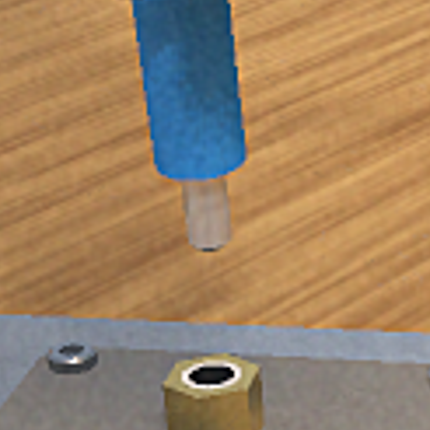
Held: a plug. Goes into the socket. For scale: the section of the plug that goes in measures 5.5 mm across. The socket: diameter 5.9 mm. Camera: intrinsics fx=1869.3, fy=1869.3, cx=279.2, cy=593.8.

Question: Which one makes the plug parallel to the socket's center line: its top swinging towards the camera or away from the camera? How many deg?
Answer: 4° away

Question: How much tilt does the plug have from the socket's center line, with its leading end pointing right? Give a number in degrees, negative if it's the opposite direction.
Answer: 2

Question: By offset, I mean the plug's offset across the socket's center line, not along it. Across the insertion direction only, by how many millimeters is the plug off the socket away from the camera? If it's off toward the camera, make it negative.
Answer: +1.9 mm

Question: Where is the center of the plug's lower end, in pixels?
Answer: (211, 244)

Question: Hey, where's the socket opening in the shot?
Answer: (211, 375)

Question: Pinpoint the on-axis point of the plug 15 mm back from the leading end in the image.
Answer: (196, 128)

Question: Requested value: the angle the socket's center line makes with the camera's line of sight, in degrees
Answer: 64

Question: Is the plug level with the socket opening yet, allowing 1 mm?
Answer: no

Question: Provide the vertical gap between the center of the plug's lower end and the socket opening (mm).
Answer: 16.8
